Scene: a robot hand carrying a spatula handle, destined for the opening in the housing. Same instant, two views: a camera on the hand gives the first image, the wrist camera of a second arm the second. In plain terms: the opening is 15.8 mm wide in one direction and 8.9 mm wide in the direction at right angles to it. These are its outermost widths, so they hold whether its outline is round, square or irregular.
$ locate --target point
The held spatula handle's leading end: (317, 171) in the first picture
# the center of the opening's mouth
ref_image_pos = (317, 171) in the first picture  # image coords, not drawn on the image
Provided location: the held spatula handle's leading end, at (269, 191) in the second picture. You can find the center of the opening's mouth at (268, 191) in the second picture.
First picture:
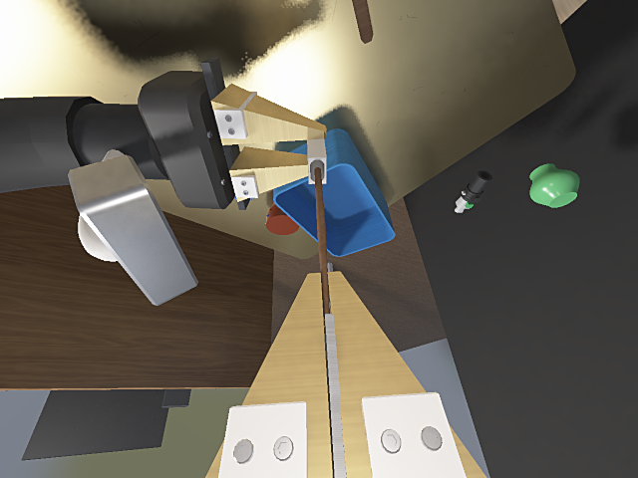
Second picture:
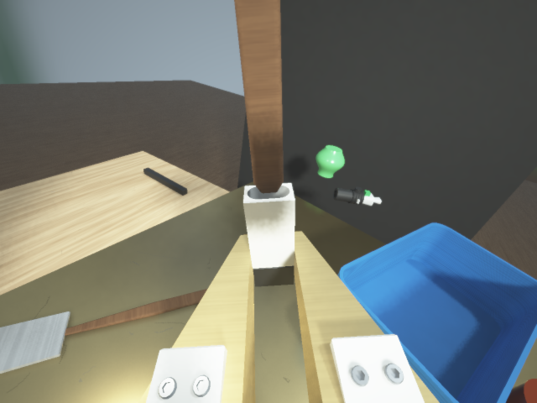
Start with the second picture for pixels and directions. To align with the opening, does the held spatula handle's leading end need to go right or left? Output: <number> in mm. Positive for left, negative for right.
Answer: 0.3

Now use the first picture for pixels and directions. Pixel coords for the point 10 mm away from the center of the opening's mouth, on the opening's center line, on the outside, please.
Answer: (318, 179)

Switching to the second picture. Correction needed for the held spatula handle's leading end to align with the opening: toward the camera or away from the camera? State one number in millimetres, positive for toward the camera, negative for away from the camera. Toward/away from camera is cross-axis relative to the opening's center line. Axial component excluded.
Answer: 0.2

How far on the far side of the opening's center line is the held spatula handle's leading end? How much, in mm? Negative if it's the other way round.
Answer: 0.2

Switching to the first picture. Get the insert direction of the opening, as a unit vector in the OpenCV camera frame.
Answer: [-0.04, -0.69, 0.72]

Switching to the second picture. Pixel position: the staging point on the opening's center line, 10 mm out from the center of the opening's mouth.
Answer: (266, 167)

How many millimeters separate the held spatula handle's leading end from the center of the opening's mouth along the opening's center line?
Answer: 0.2 mm

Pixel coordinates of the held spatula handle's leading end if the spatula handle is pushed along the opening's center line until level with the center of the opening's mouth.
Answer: (269, 191)

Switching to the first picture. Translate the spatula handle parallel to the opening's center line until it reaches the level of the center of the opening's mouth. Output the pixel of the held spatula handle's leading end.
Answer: (317, 171)

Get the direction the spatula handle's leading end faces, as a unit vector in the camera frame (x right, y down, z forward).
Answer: [-0.04, -0.69, 0.72]

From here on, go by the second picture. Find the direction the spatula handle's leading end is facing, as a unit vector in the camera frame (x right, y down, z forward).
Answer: [0.05, 0.81, 0.59]

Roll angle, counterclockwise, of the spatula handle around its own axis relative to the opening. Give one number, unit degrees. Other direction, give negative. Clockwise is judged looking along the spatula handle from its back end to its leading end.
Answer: 0

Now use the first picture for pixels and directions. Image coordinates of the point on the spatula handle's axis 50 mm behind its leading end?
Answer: (321, 224)

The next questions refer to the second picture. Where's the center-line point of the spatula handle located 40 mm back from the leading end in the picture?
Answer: (261, 67)

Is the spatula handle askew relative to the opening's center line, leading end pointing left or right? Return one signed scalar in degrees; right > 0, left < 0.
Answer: 0

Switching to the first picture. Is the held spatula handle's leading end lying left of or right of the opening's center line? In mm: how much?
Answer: Right, 0.2 mm
